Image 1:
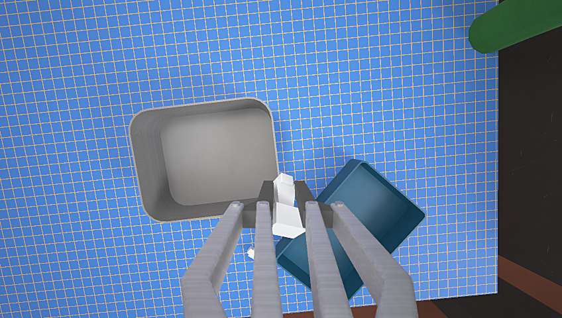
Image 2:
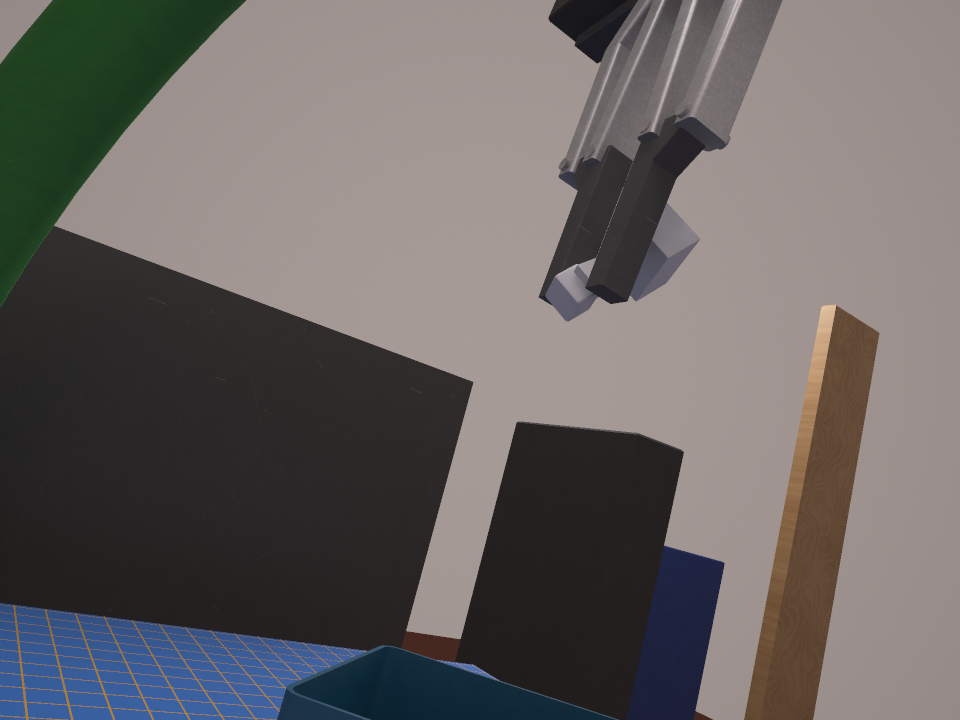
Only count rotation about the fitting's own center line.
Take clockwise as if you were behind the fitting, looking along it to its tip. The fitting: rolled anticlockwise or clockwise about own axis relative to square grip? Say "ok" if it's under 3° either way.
Clockwise
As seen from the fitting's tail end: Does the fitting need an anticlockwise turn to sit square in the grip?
Yes
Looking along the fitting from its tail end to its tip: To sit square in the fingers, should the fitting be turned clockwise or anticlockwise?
Anticlockwise
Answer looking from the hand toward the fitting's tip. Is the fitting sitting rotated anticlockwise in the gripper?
No
